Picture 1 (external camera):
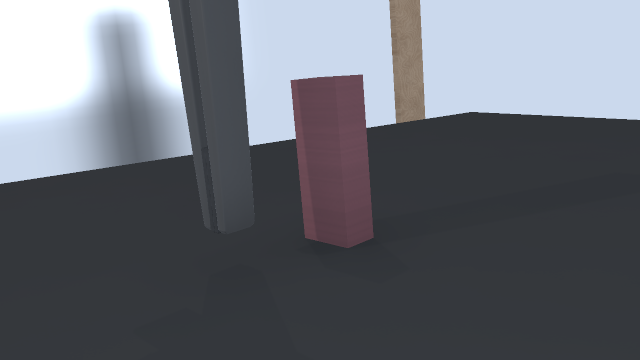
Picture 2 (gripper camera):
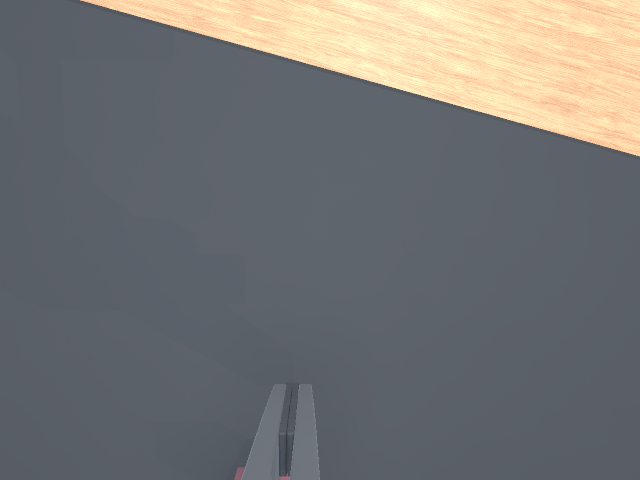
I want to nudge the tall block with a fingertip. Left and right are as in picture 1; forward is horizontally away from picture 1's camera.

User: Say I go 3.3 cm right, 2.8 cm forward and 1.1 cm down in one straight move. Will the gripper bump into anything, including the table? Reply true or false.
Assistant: true
